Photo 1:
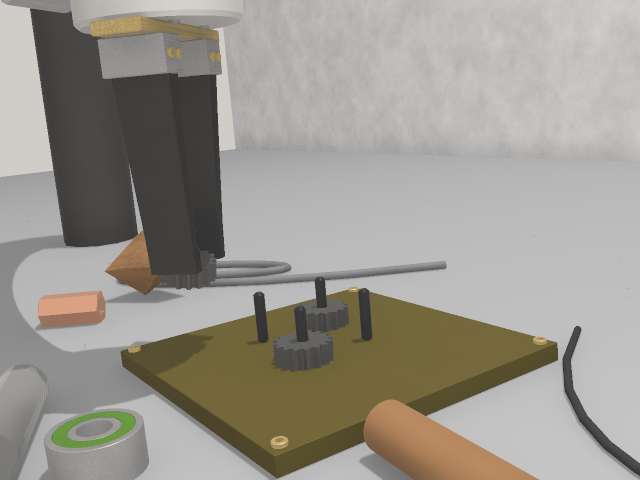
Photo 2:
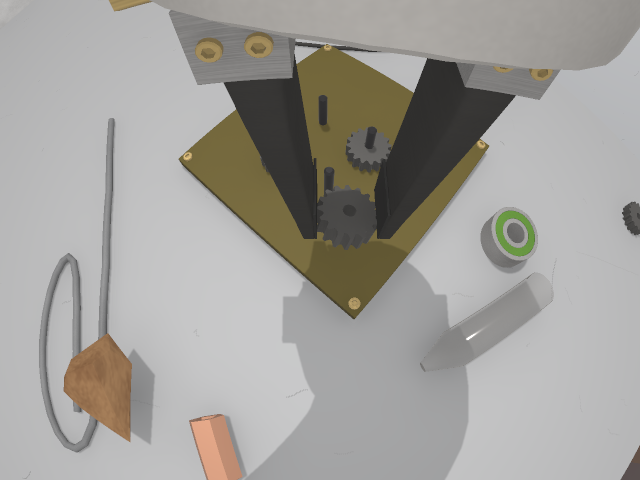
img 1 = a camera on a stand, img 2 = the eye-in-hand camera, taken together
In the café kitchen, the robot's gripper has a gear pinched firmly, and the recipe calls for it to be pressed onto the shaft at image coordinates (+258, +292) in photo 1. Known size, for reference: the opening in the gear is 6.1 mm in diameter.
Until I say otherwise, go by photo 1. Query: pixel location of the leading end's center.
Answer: (188, 276)
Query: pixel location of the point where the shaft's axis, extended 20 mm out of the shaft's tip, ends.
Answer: (254, 253)
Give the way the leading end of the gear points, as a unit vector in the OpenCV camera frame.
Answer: [-0.05, 0.91, 0.41]
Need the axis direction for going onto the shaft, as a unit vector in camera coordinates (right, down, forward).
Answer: [0.08, 0.98, 0.19]
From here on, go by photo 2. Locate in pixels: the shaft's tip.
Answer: (329, 170)
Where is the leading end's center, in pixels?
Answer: (344, 222)
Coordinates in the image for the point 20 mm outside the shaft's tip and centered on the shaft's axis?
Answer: (329, 148)
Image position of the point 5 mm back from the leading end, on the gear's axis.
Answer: (346, 216)
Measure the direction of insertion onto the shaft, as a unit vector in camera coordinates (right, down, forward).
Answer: [0.01, 0.33, 0.94]
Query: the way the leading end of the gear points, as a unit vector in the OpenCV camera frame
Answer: [-0.18, 0.49, 0.85]
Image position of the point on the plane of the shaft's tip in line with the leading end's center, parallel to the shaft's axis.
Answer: (342, 230)
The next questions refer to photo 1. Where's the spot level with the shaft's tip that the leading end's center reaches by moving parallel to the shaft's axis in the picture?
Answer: (190, 297)
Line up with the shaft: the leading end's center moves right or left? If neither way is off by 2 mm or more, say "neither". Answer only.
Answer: Right
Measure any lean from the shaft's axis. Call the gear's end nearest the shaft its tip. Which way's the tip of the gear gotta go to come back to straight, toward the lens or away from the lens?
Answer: Toward
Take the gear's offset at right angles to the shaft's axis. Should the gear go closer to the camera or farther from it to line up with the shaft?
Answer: Closer
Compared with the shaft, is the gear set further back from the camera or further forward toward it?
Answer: Further back
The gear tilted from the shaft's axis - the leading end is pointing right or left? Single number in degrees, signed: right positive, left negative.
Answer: -5
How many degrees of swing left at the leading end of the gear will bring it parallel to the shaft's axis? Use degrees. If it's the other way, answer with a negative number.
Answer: -5
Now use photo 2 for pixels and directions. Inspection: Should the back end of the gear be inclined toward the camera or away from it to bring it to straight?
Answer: The back end should be inclined 12° toward the camera.
